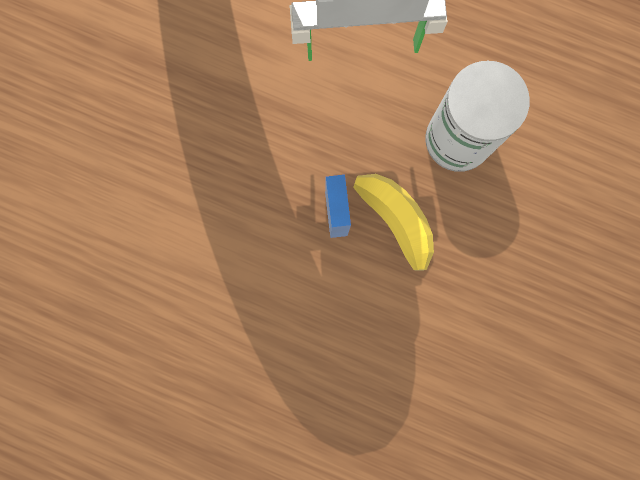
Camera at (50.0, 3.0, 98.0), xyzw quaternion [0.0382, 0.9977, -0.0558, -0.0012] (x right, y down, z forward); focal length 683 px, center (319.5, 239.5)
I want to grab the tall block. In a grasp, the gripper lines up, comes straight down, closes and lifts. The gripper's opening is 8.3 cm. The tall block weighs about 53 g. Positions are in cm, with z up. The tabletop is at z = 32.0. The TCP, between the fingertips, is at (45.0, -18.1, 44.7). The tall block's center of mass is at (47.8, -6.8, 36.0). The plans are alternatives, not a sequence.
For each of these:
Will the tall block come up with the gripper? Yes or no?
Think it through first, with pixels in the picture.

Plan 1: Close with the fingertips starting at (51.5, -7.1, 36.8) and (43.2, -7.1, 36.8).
Open fingertips: (296, 206) and (387, 199)
Their height above the table: 4.8 cm
Way in: clear.
The fingers overlap it by 3.1 cm from their tips.
Width at the pads: 1.7 cm
Once gripped, the pads press on it head-on.
Weight: about 53 g
Center of mass: (337, 208), 0.3 cm horizontally from the middle of where it's gripped
The pads can hold that.
Answer: Yes

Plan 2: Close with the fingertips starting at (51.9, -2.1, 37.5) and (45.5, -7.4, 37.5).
Open fingertips: (295, 261) and (362, 196)
Their height above the table: 5.5 cm
Way in: clear.
The fingers overlap it by 2.4 cm from their tips.
They only catch its edge, so the first finger pushes it aside.
Answer: No
